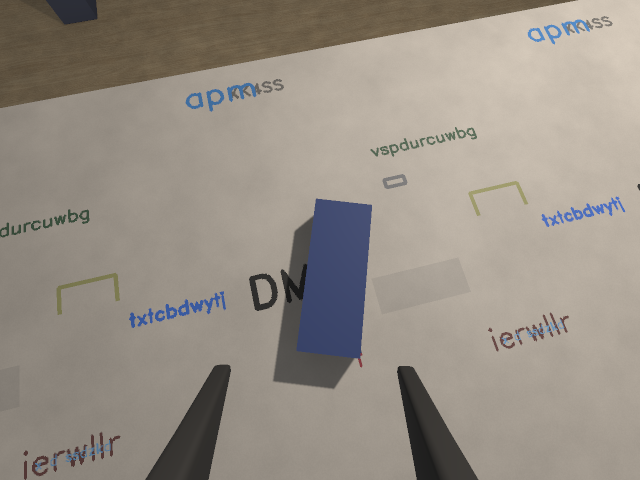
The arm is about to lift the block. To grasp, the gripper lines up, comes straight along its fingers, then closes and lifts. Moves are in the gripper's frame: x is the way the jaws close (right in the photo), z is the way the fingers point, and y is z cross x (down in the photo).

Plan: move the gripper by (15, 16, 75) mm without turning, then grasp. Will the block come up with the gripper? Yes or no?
Yes

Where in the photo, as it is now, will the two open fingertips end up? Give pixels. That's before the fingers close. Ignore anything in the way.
(283, 291) and (394, 292)

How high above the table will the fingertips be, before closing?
20 mm

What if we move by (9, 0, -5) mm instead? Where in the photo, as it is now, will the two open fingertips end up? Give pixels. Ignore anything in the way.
(251, 378) and (423, 379)

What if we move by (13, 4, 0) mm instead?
(264, 375) and (428, 376)

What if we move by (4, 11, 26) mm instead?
(253, 343) and (393, 344)

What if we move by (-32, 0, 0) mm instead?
(151, 367) and (319, 369)

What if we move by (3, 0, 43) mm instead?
(253, 302) and (385, 304)

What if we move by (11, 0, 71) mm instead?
(275, 273) and (392, 274)

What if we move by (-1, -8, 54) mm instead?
(248, 277) and (376, 279)
